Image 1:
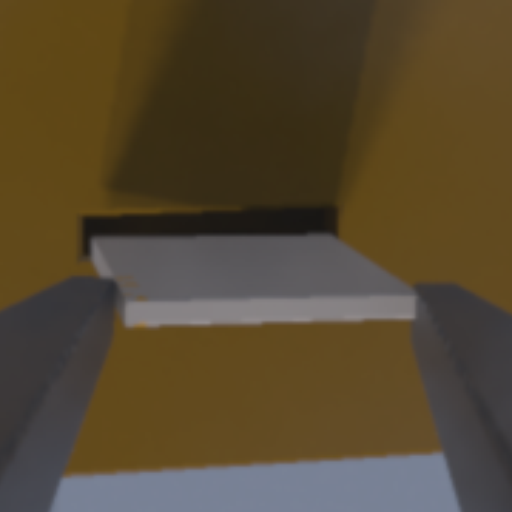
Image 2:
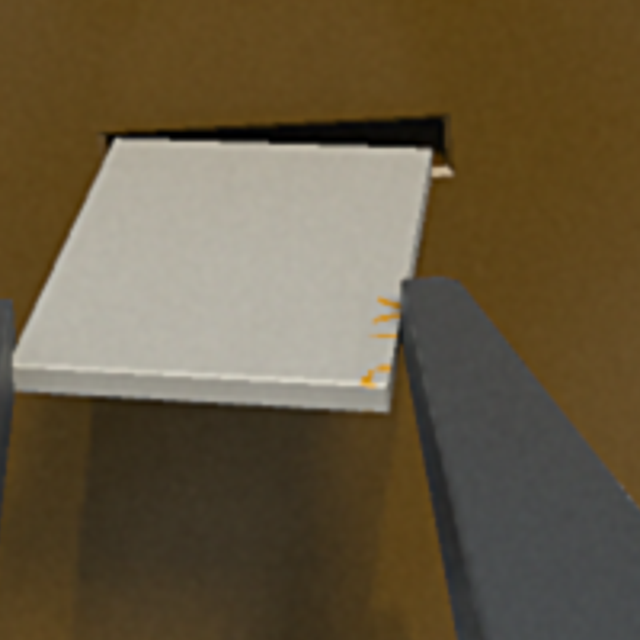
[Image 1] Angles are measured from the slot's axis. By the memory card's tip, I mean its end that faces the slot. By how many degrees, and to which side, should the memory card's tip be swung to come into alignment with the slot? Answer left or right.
6 degrees, right

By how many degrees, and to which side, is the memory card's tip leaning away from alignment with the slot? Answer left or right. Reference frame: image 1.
6 degrees, left

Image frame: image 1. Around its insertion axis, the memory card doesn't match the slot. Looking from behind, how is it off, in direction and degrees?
Clockwise by 2°

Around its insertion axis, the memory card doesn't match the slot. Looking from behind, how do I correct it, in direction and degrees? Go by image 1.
Counter-clockwise by 2°

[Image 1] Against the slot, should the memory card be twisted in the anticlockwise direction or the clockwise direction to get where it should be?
anticlockwise

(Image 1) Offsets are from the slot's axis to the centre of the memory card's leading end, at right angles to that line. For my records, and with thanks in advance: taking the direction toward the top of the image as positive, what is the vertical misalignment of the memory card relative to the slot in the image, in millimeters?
-1.1 mm
